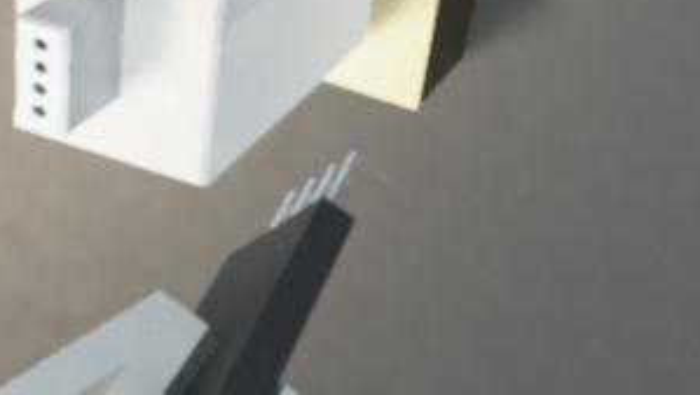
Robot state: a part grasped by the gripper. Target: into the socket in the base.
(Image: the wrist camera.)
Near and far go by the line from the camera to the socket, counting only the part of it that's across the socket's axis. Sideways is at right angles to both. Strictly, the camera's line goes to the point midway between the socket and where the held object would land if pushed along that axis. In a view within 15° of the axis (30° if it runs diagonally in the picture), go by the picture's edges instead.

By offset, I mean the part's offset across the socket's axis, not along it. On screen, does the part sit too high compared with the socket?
No

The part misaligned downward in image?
Yes

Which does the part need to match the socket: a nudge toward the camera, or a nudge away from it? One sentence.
It needs a nudge away from the camera.

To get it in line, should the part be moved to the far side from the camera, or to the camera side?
To the far side from the camera, 17 mm.

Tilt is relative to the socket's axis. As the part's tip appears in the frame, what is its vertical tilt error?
Tip tilted up

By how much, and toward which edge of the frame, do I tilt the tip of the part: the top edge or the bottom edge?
12° toward the bottom edge

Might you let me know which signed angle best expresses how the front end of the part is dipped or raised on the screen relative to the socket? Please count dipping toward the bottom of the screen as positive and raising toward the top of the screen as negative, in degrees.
-12°

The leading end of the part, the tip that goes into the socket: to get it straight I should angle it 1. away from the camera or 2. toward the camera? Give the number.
2

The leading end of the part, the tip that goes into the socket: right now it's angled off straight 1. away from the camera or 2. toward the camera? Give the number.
1

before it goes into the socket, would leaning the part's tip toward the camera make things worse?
no

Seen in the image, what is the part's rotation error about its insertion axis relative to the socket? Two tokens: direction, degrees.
clockwise 38
